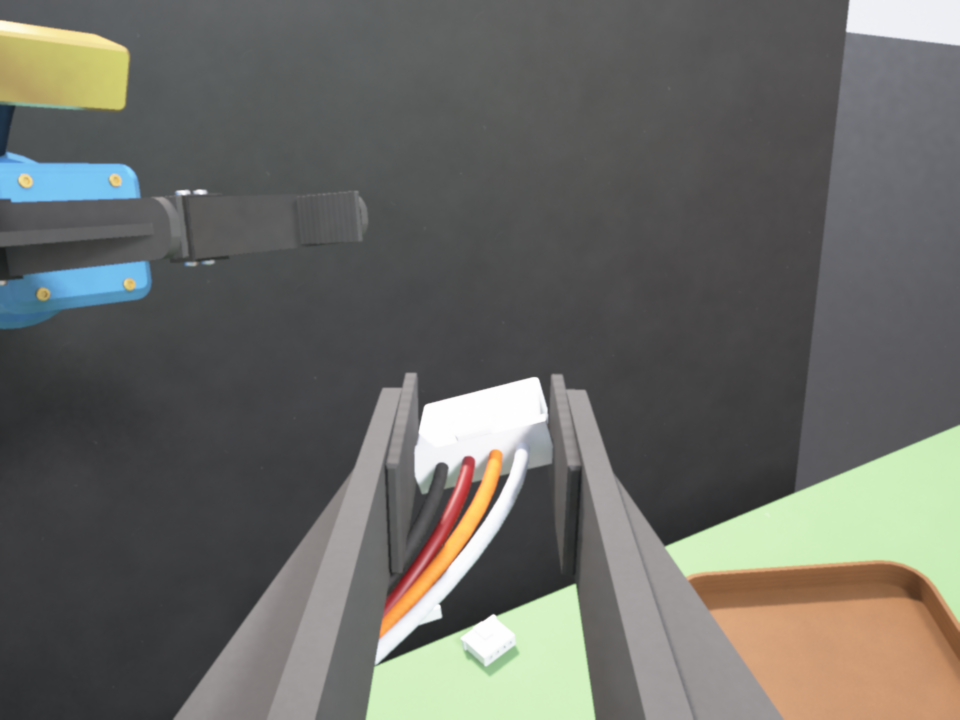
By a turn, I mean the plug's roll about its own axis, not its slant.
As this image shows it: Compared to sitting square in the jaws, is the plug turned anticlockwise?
yes
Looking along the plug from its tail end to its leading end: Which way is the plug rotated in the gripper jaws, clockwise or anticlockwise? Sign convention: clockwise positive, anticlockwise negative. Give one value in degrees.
-17
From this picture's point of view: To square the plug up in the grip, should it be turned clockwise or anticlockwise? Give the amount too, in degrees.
clockwise, 17 degrees
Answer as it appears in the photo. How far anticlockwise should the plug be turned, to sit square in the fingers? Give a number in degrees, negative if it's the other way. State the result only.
-17
